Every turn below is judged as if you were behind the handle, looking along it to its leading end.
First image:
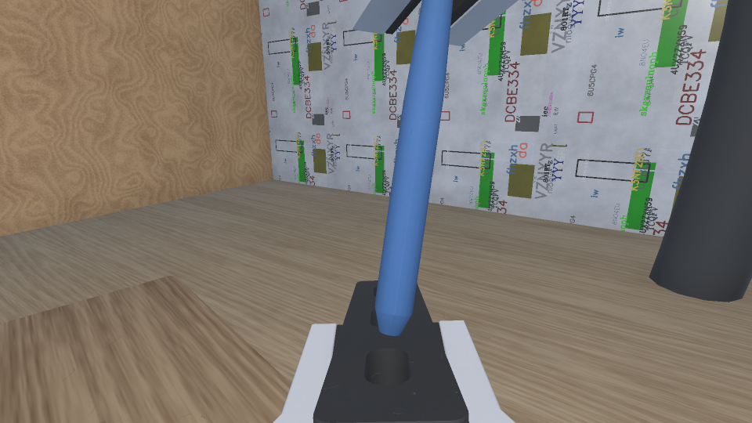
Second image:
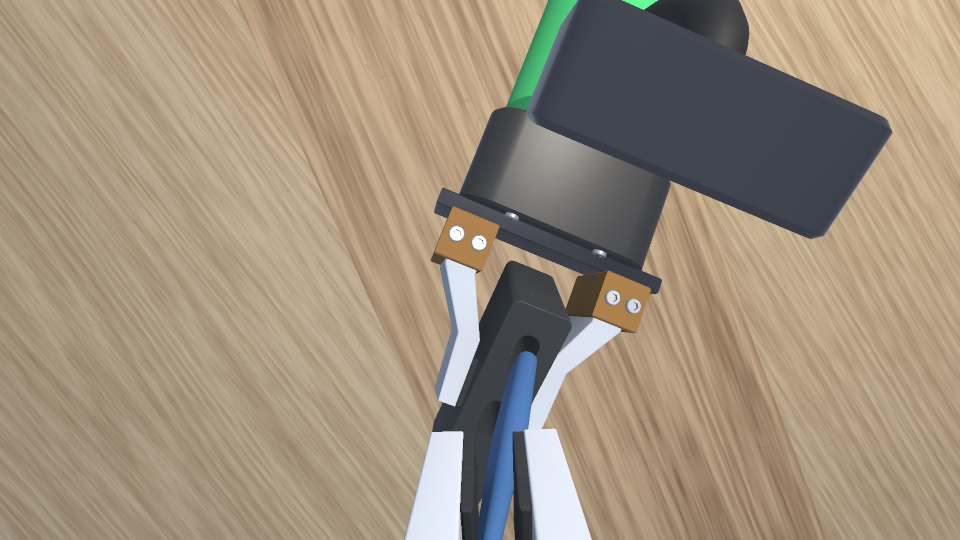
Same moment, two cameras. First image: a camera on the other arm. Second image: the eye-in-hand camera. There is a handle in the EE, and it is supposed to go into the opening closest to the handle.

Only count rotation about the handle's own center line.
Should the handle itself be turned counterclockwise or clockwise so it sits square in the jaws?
Counterclockwise
